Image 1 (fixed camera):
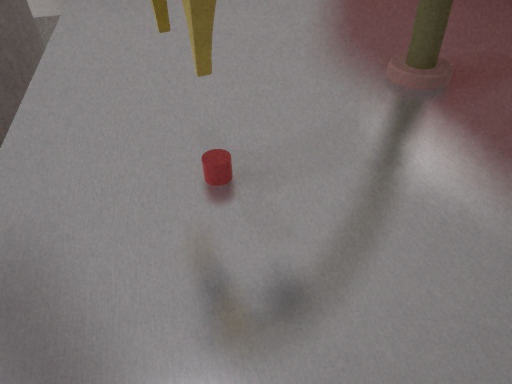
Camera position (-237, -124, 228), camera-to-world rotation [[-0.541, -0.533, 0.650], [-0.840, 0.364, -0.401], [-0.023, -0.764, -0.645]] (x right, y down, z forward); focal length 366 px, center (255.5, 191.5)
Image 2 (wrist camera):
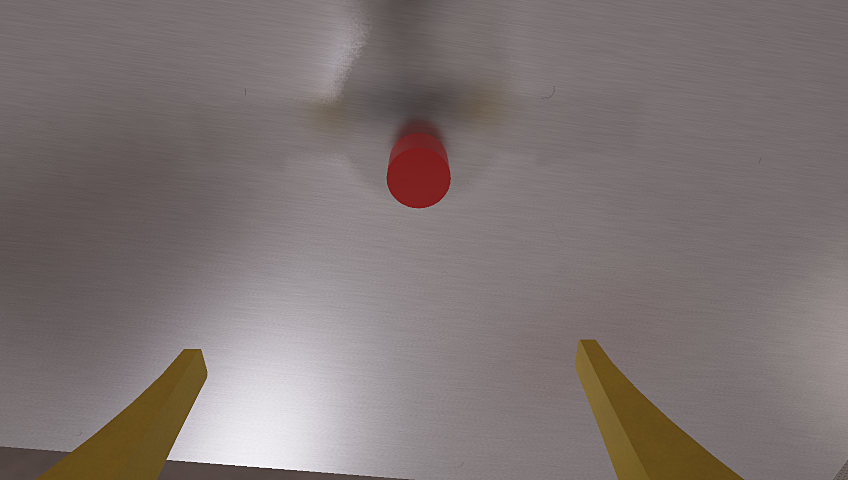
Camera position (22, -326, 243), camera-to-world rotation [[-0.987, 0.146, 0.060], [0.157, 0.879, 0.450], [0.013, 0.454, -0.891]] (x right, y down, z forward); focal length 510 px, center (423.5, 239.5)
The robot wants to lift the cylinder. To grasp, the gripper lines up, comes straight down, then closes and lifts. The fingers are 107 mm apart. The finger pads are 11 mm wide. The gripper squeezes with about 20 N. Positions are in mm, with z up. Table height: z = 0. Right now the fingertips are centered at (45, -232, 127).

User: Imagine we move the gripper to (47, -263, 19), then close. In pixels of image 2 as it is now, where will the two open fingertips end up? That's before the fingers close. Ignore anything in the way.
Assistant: (264, 148) and (502, 143)

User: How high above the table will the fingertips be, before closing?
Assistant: 19 mm

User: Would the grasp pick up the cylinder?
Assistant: No

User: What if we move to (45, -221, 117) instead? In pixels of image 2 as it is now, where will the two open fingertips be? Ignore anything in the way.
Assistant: (229, 366) and (568, 357)

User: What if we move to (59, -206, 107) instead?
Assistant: (214, 386) and (522, 378)

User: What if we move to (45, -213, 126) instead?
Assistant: (227, 406) and (577, 397)
